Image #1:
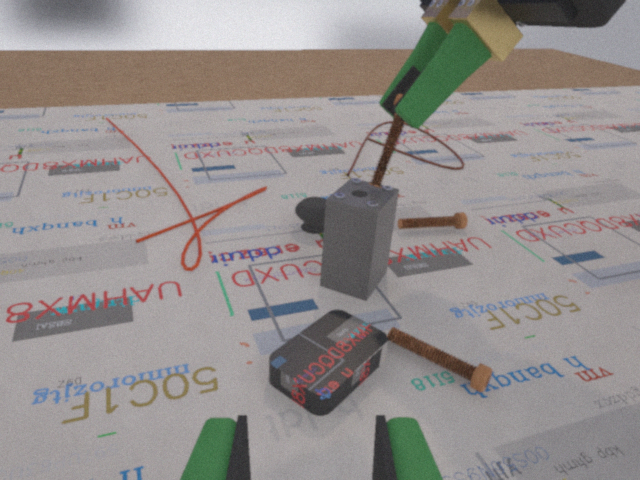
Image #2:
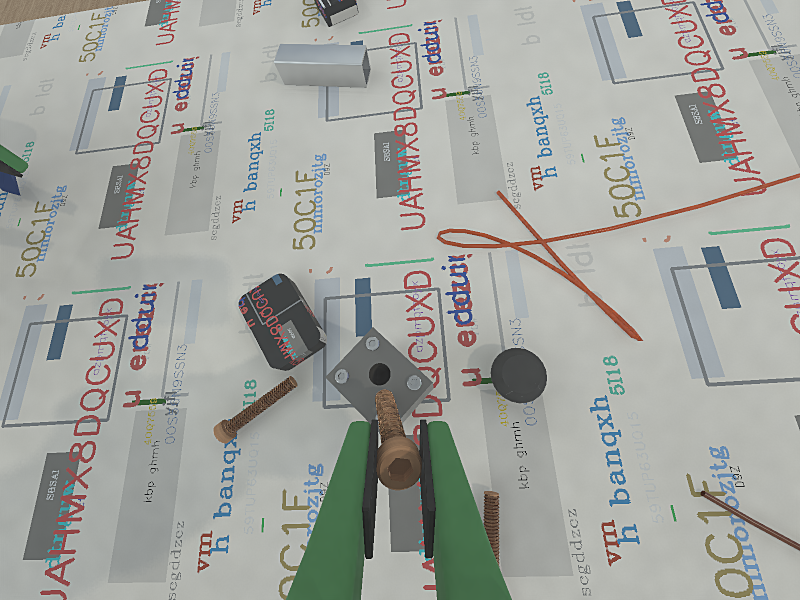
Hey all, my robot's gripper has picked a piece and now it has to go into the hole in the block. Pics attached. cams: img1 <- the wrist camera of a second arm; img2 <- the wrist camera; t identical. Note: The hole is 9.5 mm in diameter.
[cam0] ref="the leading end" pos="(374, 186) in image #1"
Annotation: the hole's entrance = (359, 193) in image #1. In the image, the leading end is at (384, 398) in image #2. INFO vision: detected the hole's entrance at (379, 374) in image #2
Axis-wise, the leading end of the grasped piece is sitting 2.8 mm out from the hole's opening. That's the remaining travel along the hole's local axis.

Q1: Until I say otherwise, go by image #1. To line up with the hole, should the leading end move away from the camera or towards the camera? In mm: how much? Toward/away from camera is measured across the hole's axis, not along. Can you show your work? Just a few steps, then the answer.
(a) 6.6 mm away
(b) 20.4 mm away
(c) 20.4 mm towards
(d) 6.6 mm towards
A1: Leading end at (374, 186), hole at (359, 193)
Gap along the axis ≈ 2.8 mm
Pushed straight in, it lands at (374, 190)
Its miss has a component of 4.7 px away from the camera
Scale that way ≈ 0.71 px/mm
Offset = 4.7 / 0.71 = 6.6 mm
=> d

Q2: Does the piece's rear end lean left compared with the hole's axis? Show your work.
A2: Leading end at (374, 186)
30 mm back along its center line: (393, 135)
If it were straight, that would be at (381, 134)
The difference has a component of 13.1 px right
At about 1.83 px/mm, that's 13.1 / 1.83 = 7.2 mm
Its rear end leans asin(7.2 / 30) = 14° that way, so its leading end points left
=> no

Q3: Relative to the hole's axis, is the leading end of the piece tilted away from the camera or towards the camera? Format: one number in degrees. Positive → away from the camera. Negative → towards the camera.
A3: -21
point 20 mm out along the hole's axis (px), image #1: (363, 160)
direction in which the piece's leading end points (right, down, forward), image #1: [-0.33, 0.93, 0.17]
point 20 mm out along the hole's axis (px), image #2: (371, 369)
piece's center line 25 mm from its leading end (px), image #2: (390, 424)
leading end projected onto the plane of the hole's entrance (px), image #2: (385, 398)

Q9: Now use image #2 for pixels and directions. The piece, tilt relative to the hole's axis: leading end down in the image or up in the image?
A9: up

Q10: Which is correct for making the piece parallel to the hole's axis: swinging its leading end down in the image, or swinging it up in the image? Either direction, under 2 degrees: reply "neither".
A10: down

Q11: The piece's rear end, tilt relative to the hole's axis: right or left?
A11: right

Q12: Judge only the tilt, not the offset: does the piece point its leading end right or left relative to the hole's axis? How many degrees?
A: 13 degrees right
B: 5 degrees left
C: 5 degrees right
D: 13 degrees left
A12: D
